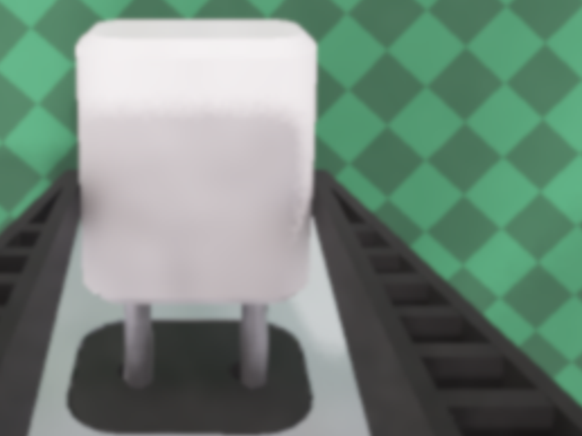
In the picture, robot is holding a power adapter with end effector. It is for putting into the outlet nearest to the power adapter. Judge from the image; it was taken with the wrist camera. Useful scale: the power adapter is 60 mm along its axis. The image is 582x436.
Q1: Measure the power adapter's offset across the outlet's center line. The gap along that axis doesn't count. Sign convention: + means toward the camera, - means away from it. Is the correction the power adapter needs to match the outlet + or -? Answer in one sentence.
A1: The correction is -.
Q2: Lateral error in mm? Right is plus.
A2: 1 mm
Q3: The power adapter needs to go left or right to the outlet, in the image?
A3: Left
